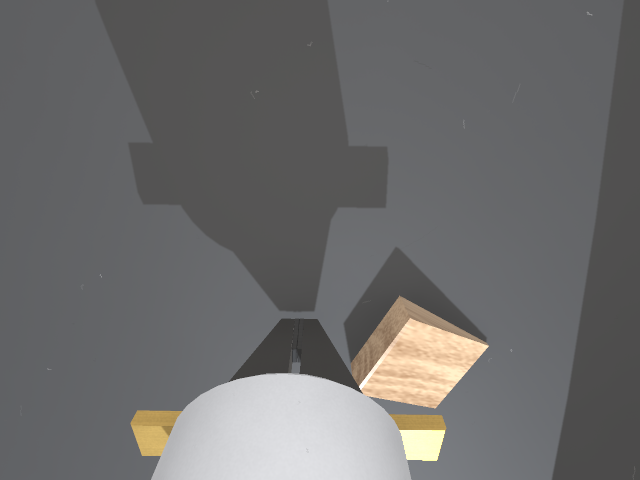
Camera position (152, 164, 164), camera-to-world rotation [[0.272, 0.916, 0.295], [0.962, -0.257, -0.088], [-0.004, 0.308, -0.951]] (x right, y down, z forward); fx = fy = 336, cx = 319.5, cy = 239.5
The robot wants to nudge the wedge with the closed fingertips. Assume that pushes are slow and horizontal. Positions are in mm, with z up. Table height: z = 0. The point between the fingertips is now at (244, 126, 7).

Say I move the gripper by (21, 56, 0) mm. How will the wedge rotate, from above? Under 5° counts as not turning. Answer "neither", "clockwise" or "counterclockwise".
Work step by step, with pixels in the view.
The push goes from (299, 324) to (409, 332).
In the view, it goes mostly right.
The center of mass is at (410, 356).
The push's line passes above the center of mass.
Pushing right, above the center of mass, turns it clockwise.
Answer: clockwise

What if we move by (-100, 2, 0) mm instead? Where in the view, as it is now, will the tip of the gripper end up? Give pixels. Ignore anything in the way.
(239, 135)

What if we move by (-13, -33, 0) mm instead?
(233, 318)

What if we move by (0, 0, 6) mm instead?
(299, 330)
